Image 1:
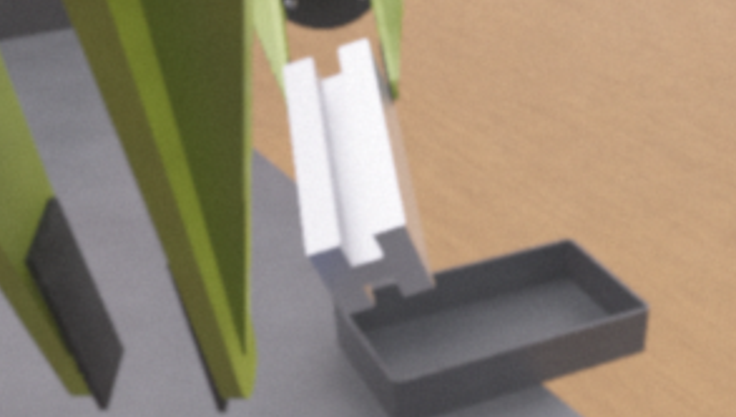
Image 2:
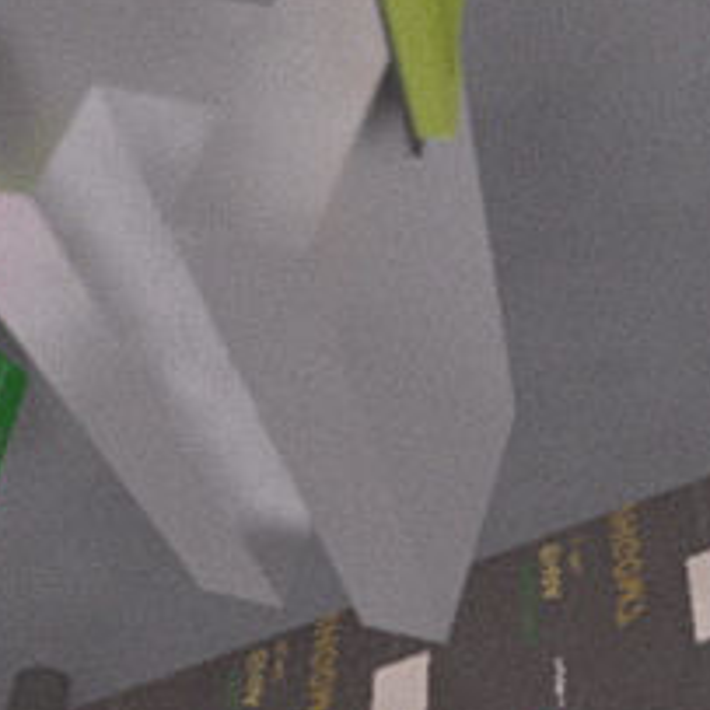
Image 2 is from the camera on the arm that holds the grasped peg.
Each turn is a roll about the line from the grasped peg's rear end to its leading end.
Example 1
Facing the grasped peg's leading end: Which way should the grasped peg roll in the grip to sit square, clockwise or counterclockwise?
clockwise
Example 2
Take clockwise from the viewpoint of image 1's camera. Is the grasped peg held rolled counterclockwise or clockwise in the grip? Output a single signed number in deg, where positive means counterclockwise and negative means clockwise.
11.6
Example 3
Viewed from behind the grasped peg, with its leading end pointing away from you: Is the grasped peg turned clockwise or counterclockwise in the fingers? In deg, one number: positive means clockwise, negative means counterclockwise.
11.6
